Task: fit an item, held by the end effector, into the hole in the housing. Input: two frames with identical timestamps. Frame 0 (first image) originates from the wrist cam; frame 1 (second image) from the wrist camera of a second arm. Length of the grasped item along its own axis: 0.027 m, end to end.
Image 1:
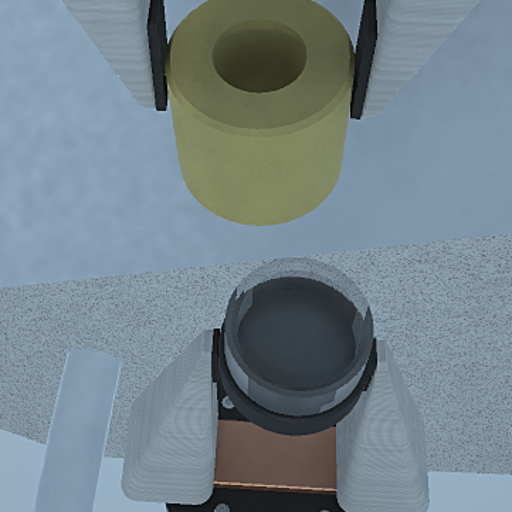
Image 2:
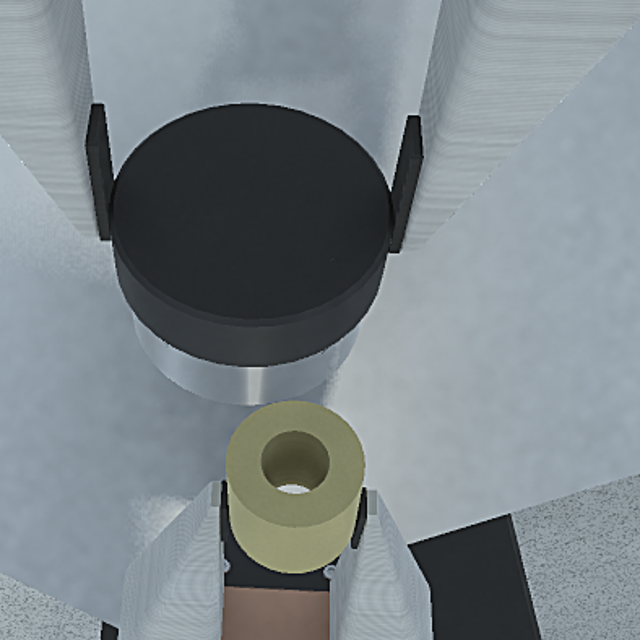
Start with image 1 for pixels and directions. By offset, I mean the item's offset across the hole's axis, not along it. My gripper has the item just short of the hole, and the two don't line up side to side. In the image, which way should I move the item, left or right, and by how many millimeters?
Right, 11.6 mm
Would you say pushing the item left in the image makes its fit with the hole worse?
Yes
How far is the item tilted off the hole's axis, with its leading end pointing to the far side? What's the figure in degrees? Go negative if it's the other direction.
1
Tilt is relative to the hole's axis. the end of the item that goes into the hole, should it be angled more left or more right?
left
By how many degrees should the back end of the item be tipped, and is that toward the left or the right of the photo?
2°, toward the right.
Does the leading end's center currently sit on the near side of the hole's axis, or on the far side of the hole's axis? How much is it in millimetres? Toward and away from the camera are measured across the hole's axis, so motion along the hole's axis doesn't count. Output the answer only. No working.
Far side, 2.9 mm
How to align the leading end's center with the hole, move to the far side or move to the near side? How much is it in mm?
Near side, 2.9 mm
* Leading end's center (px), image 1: (260, 153)
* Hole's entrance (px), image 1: (299, 324)
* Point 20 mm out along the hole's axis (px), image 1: (305, 286)
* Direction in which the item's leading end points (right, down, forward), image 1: [0.03, 0.55, 0.84]
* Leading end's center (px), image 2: (295, 461)
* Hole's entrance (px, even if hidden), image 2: (247, 303)
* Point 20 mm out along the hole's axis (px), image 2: (244, 369)
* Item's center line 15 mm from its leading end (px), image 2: (293, 491)
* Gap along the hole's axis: 64.0 mm
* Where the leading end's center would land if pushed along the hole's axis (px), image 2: (321, 286)
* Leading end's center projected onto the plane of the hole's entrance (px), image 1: (251, 306)
